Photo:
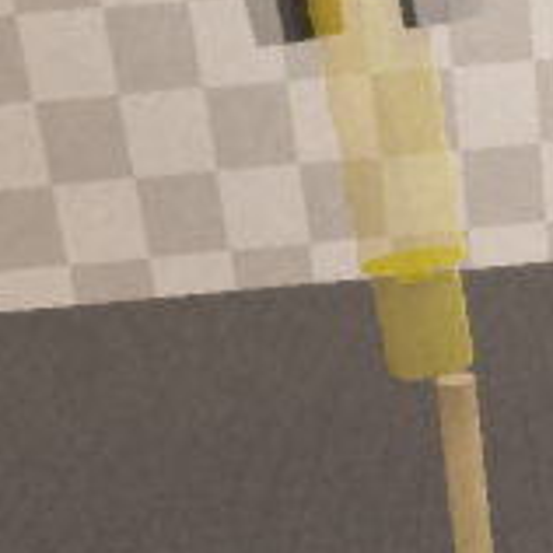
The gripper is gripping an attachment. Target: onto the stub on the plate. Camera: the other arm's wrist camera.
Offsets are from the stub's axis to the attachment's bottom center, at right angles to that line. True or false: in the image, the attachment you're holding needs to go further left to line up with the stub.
False
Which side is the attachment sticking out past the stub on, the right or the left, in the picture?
left
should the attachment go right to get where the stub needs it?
yes
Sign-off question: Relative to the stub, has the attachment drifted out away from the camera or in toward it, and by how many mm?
In toward the camera, 4.3 mm
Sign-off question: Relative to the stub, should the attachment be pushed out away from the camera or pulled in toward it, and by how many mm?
Out away from the camera, 4.3 mm
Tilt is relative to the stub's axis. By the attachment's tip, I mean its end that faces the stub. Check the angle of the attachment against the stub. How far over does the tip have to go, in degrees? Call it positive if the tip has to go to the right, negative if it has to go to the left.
-3°
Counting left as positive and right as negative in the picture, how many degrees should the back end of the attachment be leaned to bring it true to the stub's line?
-3°
